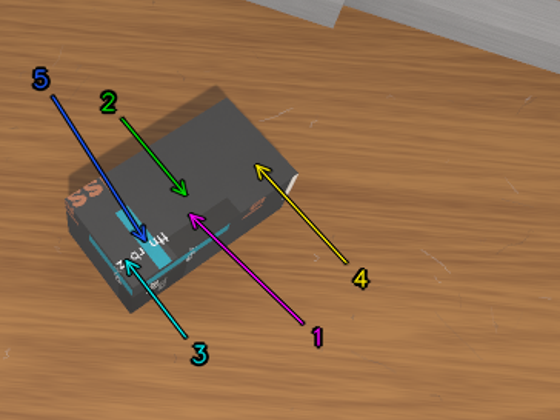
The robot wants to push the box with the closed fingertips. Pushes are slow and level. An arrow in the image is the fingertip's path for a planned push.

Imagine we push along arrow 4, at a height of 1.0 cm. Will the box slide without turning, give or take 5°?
No
